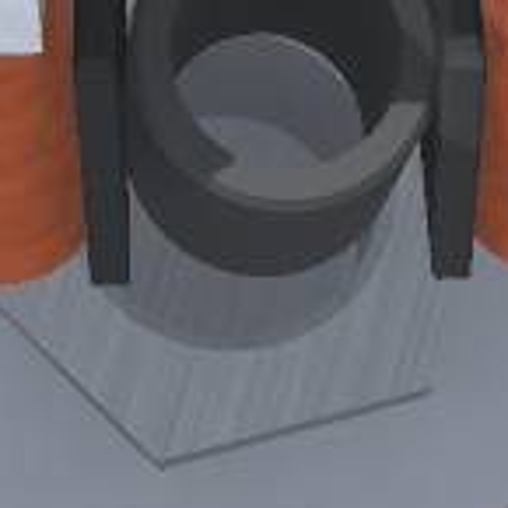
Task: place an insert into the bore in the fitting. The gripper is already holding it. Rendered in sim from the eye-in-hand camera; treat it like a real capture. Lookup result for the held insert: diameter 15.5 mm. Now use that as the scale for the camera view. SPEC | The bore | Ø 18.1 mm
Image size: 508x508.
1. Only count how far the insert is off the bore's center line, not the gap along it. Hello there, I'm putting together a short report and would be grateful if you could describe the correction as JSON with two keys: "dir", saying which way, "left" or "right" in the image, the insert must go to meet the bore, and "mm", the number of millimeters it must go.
{"dir": "left", "mm": 2}
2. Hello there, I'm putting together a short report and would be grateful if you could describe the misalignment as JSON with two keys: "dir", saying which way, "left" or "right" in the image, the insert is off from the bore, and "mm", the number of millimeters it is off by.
{"dir": "right", "mm": 2}
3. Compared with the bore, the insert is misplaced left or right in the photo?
Right
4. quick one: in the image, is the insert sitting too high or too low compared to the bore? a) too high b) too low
a
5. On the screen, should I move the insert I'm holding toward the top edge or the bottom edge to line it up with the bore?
bottom
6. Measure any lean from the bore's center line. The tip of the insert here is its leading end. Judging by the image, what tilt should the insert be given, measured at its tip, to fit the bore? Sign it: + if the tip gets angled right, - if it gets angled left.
2°
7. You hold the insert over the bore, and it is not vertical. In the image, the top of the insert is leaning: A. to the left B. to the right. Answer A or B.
B
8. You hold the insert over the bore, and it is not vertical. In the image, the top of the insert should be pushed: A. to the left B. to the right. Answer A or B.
A
